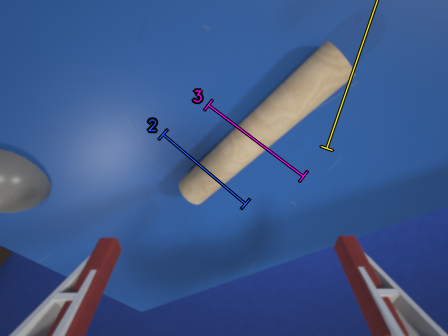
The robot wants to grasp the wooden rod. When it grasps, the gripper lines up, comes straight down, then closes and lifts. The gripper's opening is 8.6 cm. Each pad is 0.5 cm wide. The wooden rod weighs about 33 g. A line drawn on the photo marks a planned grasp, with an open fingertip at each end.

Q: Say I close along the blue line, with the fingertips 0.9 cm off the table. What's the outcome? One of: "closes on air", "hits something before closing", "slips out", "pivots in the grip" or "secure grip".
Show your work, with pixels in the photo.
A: Open fingertips: [163, 134] and [245, 203]
Way in: clear.
The fingers overlap it by 1.5 cm from their tips.
Width at the pads: 2.3 cm
Once gripped, the pads press on it about 5° from head-on.
Weight: about 33 g
Center of mass: [252, 137], 4.4 cm horizontally from the middle of where it's gripped
The pads can hold that.
Answer: secure grip
